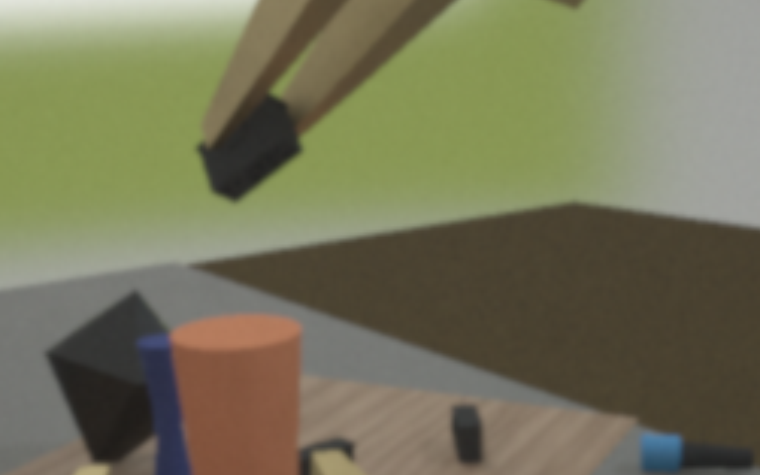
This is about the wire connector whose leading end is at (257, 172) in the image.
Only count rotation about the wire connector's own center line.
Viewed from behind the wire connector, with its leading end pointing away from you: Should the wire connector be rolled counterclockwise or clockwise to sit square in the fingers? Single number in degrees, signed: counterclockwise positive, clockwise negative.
-18

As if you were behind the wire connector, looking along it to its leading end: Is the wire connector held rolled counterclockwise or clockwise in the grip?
Counterclockwise

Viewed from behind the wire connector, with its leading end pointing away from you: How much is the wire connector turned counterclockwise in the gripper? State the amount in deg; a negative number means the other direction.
18

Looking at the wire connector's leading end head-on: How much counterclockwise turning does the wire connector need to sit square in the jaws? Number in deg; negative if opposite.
18
